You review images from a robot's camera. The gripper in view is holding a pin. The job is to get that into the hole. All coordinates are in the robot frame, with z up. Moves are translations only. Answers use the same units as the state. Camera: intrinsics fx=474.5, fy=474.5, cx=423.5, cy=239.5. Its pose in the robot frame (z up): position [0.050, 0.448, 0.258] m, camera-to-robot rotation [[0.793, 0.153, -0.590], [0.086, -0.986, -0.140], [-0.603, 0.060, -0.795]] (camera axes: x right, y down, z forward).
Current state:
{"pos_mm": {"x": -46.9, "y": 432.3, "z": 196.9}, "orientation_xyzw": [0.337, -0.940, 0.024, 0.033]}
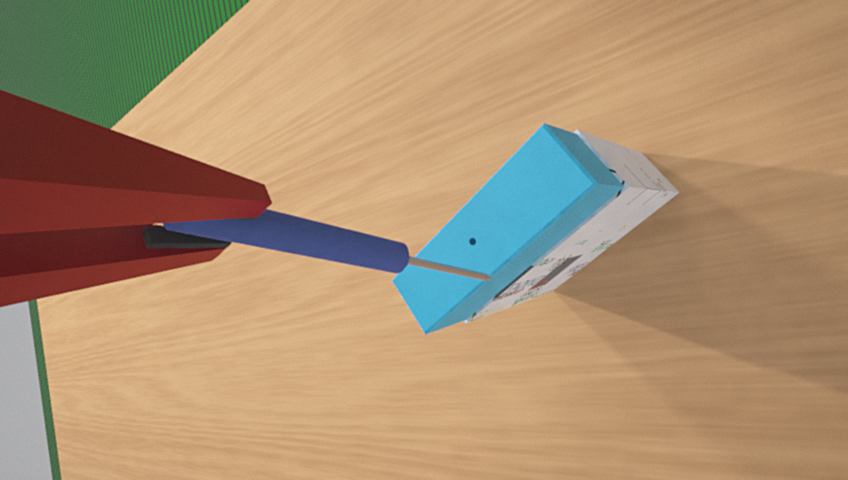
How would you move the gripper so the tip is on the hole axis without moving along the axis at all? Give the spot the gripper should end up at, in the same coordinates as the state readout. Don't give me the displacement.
{"x": -59.8, "y": 442.8, "z": 196.9}
